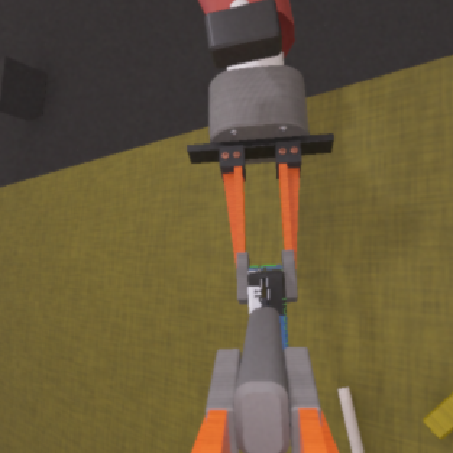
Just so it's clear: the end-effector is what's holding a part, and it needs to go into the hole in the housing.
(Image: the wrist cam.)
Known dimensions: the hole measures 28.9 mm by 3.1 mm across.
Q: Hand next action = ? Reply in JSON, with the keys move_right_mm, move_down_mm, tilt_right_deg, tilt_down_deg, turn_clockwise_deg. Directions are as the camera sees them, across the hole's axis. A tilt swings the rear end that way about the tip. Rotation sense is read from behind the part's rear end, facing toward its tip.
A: {"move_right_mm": -0.2, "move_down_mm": 0.1, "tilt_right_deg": 0, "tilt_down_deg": 0, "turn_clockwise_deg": 0}
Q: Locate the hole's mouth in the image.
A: [265, 303]
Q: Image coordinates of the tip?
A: [266, 304]
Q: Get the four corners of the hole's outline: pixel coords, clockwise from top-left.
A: [261, 278], [266, 278], [269, 327], [264, 327]
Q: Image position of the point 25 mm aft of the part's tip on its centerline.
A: [265, 314]
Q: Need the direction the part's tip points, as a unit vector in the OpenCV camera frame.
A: [0.11, -0.06, 0.99]
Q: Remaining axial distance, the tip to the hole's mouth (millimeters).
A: Can't tell exactly when looking along the axis: roughly 0 to 14 mm. A look from the side would help.
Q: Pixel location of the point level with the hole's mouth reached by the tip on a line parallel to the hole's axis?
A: [266, 303]
